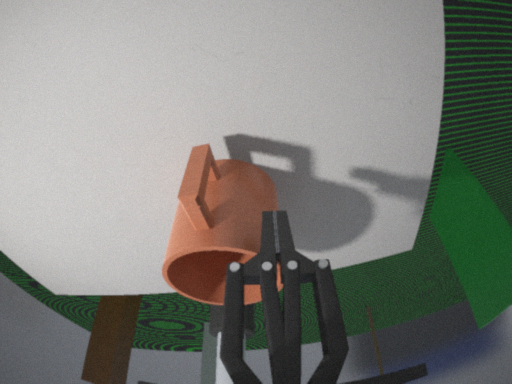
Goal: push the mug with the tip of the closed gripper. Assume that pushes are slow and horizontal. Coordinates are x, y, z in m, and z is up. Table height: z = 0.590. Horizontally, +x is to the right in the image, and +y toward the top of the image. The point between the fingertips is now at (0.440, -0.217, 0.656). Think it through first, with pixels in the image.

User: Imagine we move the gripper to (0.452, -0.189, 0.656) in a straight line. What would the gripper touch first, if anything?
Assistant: Path of the gripper's tip: (274, 216) to (299, 178)
Height above the table: 0.066 m to 0.066 m
Nothing is in the way.
Answer: Nothing
